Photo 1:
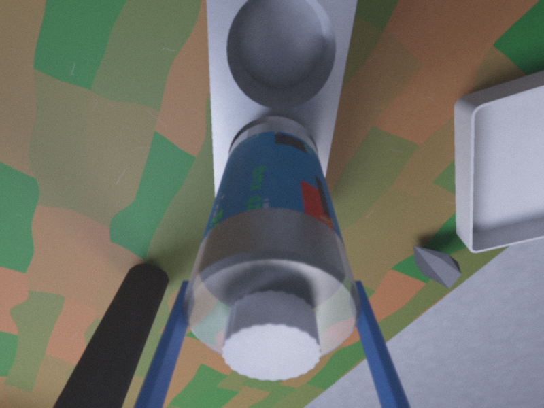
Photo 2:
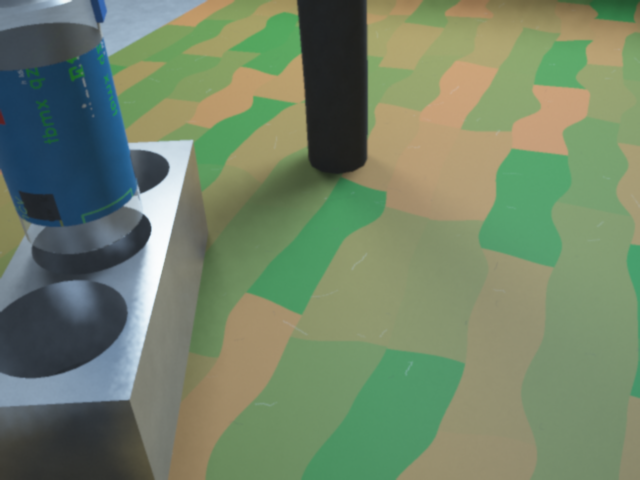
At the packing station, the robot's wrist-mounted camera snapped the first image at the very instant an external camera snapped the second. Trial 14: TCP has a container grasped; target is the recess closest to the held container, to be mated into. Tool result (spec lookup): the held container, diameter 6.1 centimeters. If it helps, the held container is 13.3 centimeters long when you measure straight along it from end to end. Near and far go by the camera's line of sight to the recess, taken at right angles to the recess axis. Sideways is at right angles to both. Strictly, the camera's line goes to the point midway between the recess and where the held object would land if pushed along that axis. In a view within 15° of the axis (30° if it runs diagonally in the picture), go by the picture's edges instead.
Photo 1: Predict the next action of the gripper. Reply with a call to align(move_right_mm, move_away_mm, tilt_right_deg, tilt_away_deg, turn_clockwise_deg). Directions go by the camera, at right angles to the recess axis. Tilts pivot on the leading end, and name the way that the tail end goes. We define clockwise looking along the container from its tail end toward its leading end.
align(-0.2, 2.3, 0, 0, 0)

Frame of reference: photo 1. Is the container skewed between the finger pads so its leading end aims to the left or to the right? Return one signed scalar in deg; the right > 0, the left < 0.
+1
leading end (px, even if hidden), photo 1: (273, 165)
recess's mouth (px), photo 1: (273, 161)
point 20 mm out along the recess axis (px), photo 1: (273, 174)
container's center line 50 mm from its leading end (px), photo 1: (273, 206)
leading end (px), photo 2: (86, 221)
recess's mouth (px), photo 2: (92, 237)
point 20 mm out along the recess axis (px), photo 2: (83, 207)
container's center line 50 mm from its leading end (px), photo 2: (60, 137)
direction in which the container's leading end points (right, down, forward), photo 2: [0.03, 0.80, 0.60]
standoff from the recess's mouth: 12.3 mm
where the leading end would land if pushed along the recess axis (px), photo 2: (91, 239)
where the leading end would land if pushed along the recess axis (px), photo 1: (273, 158)
